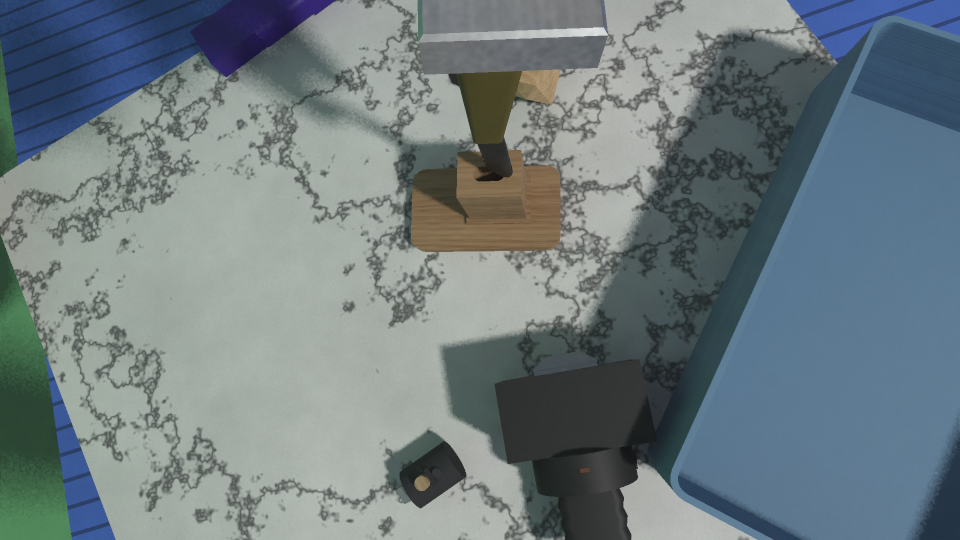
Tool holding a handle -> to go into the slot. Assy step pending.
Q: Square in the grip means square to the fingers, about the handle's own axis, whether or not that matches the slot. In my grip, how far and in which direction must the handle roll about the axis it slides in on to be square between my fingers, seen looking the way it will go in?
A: 32.0° counterclockwise

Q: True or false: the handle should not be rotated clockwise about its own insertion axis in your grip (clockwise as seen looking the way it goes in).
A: True

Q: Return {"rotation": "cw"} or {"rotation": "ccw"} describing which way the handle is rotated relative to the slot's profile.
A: {"rotation": "cw"}

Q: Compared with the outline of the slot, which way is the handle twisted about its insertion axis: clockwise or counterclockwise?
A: It's twisted clockwise.

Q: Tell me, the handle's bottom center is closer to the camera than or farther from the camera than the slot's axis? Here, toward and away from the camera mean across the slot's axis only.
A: Closer

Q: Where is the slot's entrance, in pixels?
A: (488, 173)

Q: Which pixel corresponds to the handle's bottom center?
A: (500, 171)

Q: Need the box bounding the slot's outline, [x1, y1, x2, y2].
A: [473, 166, 504, 181]

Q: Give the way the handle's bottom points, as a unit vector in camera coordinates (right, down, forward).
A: [0.13, 0.16, 0.98]

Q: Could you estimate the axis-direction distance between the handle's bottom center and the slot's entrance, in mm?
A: 3 mm

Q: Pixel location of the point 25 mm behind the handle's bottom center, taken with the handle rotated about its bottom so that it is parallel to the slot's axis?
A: (492, 148)

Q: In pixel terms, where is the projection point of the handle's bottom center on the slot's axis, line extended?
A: (487, 171)

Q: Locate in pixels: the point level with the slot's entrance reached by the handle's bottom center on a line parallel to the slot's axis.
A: (501, 173)

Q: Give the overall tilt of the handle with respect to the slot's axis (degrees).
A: 0.0°
